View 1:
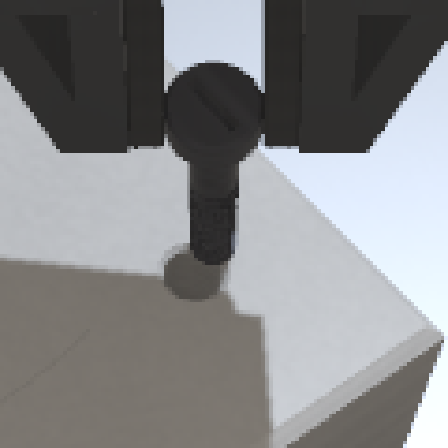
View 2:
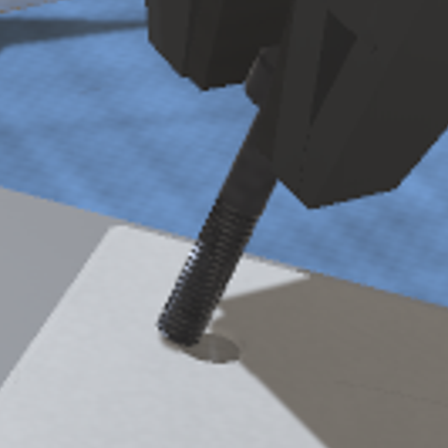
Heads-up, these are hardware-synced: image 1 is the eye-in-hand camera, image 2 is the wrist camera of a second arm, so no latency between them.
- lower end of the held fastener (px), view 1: (213, 245)
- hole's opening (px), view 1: (194, 272)
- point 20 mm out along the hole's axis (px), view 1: (238, 67)
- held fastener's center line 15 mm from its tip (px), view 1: (213, 137)
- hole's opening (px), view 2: (211, 343)
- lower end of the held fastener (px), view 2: (177, 333)
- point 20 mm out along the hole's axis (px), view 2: (267, 49)
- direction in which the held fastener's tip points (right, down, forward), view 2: [-0.35, 0.75, 0.56]
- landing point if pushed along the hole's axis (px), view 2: (176, 339)
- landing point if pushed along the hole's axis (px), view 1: (212, 249)
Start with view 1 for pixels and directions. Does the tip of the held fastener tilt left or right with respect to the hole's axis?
right
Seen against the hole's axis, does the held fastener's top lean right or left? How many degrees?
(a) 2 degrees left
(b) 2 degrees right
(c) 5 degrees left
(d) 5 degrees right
c
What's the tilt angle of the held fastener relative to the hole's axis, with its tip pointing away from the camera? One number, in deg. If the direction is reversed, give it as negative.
+13
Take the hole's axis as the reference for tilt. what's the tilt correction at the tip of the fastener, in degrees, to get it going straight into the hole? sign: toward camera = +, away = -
+13°
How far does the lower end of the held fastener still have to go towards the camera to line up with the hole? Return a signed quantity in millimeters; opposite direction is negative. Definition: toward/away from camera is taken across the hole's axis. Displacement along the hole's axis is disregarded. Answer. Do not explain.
+2.0
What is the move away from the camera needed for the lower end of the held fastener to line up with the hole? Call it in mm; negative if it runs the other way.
-2.0
